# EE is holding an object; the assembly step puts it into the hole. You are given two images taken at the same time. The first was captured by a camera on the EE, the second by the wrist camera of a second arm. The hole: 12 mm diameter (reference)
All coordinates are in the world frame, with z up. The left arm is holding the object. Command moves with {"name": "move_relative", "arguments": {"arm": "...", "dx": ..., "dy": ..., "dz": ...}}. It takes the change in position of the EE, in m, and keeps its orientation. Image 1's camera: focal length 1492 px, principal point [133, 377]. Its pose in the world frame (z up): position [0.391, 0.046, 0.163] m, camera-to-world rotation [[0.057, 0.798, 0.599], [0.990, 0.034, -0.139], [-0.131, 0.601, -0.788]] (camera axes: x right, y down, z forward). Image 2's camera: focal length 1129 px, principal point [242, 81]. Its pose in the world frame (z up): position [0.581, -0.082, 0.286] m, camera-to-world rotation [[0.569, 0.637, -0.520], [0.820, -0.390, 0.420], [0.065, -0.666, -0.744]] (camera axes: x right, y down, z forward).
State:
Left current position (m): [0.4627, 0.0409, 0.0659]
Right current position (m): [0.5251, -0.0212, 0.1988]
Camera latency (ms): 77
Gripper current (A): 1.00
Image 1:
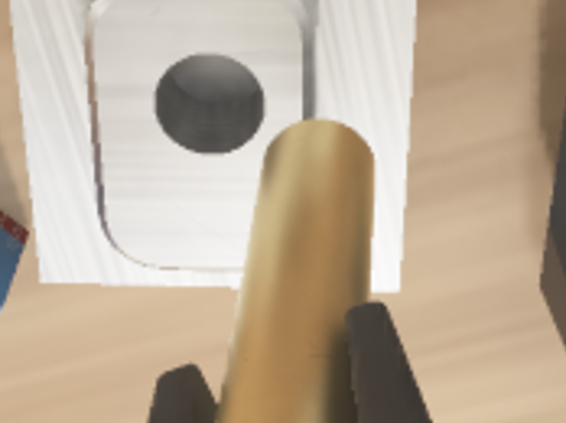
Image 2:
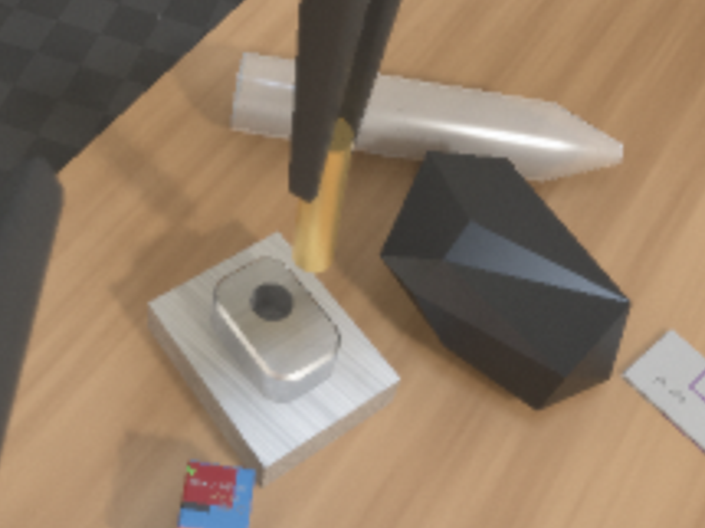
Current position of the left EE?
[0.4627, 0.0409, 0.0659]

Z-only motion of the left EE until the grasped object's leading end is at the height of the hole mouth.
{"name": "move_relative", "arguments": {"arm": "left", "dx": 0.0000, "dy": 0.0000, "dz": -0.0135}}
